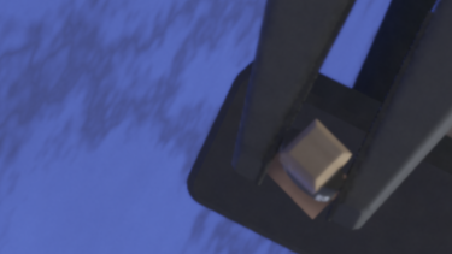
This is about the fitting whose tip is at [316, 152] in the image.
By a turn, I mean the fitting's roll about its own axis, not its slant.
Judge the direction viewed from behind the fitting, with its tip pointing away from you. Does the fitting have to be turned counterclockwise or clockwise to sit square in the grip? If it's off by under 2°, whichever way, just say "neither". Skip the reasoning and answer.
clockwise
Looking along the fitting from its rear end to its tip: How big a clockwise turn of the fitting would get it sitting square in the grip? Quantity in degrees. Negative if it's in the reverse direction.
18.8
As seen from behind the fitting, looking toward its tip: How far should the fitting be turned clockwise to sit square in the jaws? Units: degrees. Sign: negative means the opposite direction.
18.8
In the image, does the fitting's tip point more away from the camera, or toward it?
toward
